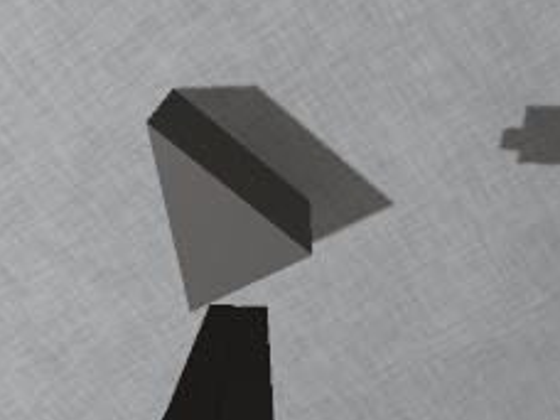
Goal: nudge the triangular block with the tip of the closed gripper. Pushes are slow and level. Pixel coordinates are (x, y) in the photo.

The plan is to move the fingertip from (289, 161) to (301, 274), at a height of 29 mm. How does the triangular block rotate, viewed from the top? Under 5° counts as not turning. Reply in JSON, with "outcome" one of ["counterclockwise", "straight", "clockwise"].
{"outcome": "clockwise"}

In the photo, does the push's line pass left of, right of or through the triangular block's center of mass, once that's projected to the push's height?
Right of it

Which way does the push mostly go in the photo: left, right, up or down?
down
